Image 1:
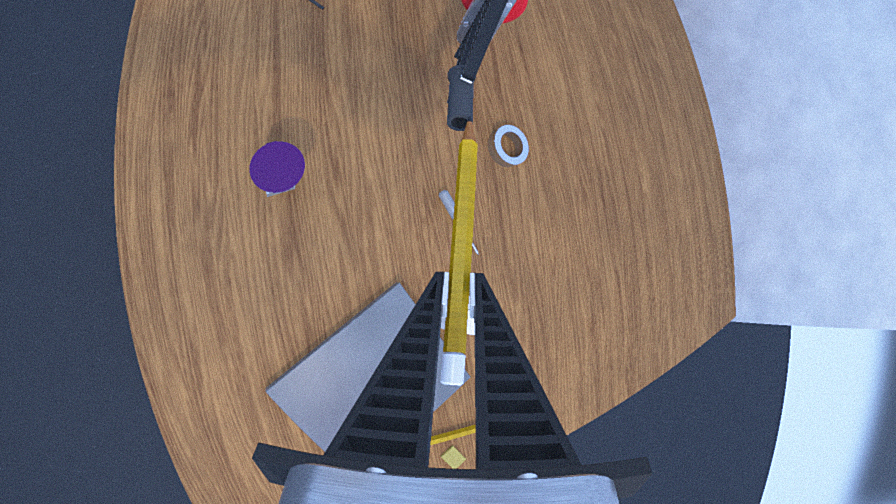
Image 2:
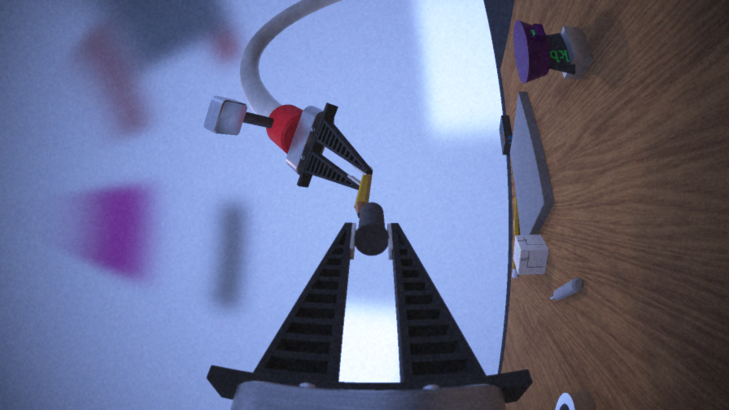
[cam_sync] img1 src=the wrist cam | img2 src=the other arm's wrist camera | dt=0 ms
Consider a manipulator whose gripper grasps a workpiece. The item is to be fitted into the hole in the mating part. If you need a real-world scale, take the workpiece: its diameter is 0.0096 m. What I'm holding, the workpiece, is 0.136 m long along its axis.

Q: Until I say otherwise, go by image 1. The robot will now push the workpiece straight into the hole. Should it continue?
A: No. Shift the workpiece 6 mm left and 6 mm away from the camera. Then push it straight in.
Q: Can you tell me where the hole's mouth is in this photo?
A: (459, 123)
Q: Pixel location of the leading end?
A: (470, 116)
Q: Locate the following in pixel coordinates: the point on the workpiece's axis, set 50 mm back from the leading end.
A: (464, 196)
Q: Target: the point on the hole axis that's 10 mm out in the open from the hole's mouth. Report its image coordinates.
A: (459, 137)
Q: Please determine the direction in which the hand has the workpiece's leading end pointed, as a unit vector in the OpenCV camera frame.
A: [0.07, -0.94, 0.34]
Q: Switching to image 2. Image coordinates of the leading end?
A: (358, 217)
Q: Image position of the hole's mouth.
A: (371, 213)
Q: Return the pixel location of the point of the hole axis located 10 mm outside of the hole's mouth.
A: (371, 208)
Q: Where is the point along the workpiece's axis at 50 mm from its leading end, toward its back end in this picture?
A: (363, 193)
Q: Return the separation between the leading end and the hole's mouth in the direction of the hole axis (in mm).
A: 0 mm
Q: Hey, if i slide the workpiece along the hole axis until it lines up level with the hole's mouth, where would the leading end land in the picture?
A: (358, 217)
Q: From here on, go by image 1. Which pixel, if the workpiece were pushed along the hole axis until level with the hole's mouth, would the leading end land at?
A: (470, 116)
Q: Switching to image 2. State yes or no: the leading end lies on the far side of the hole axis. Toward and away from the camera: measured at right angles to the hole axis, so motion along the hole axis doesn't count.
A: yes
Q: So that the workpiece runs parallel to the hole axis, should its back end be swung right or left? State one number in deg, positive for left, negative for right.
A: 2
